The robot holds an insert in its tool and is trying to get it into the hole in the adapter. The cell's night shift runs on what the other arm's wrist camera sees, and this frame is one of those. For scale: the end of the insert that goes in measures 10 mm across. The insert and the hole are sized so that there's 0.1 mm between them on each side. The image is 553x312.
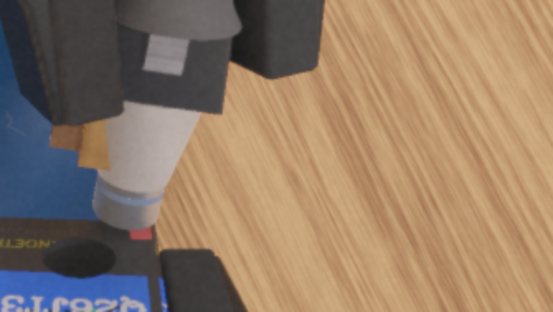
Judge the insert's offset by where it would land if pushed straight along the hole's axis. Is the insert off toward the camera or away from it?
away

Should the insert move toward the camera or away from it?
toward

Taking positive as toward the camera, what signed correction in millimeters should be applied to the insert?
+11.7 mm

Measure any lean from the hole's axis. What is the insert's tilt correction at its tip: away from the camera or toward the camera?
The tip needs 2° toward the camera.

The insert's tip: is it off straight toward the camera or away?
Away, by 2°.

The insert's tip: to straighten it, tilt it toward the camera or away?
Toward, by 2°.

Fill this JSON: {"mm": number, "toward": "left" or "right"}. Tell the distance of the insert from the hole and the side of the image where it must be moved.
{"mm": 6.3, "toward": "left"}

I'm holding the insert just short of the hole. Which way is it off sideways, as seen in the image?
Right.

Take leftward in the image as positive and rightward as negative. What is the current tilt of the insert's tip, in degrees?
7°

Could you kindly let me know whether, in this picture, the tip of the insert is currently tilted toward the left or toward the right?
The tip is tilted toward the left.
